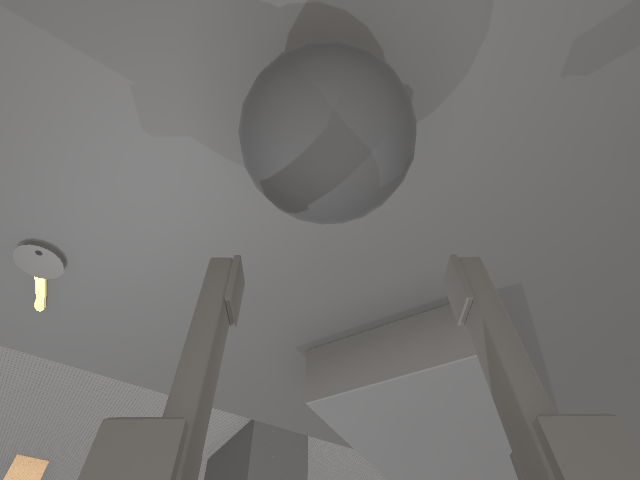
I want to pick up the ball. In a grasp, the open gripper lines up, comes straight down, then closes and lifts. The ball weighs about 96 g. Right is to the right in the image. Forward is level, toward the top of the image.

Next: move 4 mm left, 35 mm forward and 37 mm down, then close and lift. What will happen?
It's held firmly, and lifts cleanly.

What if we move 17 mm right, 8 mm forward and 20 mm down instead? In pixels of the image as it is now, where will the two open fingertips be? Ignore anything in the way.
[294, 217] and [482, 216]

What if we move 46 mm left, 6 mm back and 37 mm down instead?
[148, 219] and [314, 219]
